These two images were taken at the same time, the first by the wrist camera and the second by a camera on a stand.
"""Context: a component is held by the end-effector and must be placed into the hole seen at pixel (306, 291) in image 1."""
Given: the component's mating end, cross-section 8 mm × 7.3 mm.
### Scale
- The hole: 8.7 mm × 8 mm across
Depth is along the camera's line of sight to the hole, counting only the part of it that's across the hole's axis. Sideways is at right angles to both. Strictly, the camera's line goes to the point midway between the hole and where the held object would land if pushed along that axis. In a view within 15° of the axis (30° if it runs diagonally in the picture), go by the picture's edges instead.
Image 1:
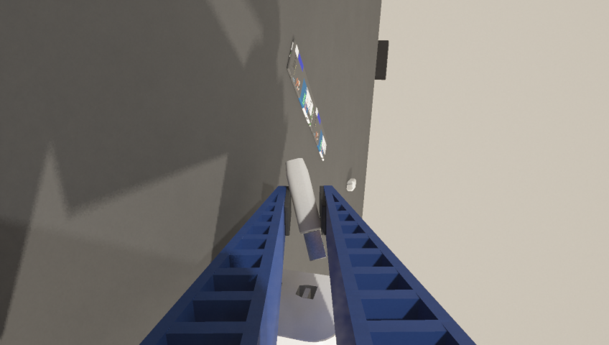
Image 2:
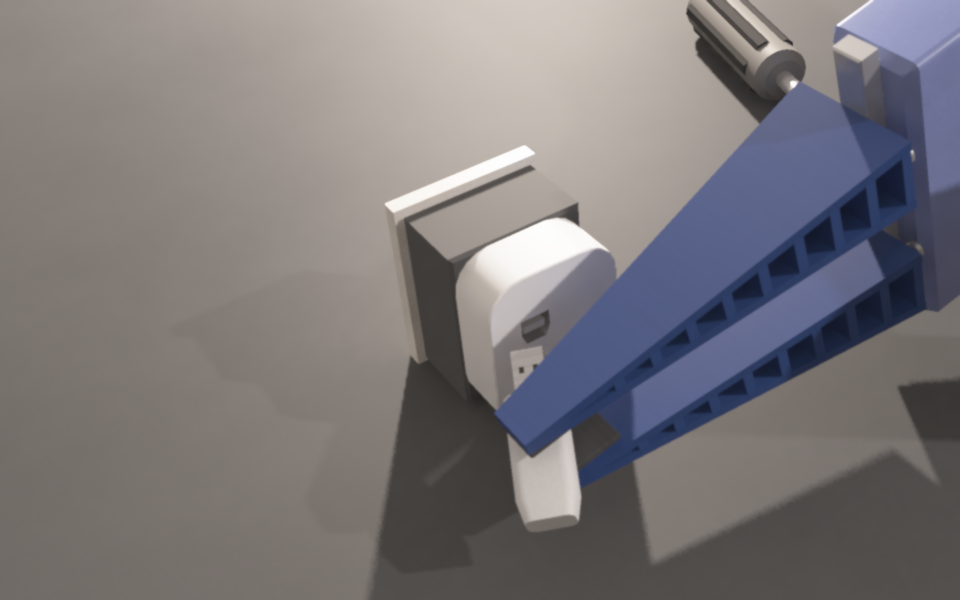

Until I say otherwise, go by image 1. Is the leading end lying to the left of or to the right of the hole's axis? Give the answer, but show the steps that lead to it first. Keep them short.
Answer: Leading end at [318, 259], hole at [306, 291]
Gap along the axis ≈ 10.6 mm
Pushed straight in, it lands at [318, 279]
Its miss has a component of 11.9 px right
Scale that way ≈ 2.31 px/mm
Offset = 11.9 / 2.31 = 5.2 mm
So: right

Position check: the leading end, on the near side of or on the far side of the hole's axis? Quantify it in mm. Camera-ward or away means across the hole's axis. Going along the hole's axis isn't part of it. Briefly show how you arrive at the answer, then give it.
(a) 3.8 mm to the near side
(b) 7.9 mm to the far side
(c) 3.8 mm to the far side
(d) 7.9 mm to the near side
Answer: Image 1: leading end at [318, 259], hole at [306, 291]
Image 2: leading end at [528, 354], hole at [535, 327]
Let g be the gap along the axis, d the offset away from image 1's camera, and s the offset to the right in image 1
s ≈ 5.1 mm
In image 1 it looks 13.2 mm out along the axis: 0.79 g + 0.61 d - 0.01 s = 13.2
In image 2 it looks 6.1 mm across the axis (down is positive): 0.96 d - 0.29 s = 6.1
Solving: g = 10.7 mm, d = 7.9 mm
So: b

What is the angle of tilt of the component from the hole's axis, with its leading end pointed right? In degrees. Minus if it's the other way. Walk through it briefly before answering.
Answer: Leading end at [318, 259]
30 mm back along its center line: [302, 192]
If it were straight, that would be at [318, 194]
The difference has a component of 16.8 px left
At about 2.34 px/mm, that's 16.8 / 2.34 = 7.2 mm
Its back end leans asin(7.2 / 30) = 14° that way, so its leading end points right
So: +14

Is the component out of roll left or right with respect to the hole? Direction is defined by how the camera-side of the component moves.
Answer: right

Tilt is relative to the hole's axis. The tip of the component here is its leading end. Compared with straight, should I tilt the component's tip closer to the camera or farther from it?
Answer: Farther from the camera.

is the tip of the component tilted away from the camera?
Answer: no
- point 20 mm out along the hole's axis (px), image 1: [306, 249]
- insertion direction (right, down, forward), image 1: [0.01, 0.95, 0.32]
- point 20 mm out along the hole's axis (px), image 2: [580, 369]
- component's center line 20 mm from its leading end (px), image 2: [538, 427]
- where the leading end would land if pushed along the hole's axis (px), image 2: [505, 332]

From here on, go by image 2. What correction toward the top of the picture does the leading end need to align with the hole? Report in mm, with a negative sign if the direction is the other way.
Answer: +6.2

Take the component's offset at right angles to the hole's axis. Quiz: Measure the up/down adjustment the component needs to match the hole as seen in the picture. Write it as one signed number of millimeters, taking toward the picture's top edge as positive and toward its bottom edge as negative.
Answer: +6.2 mm
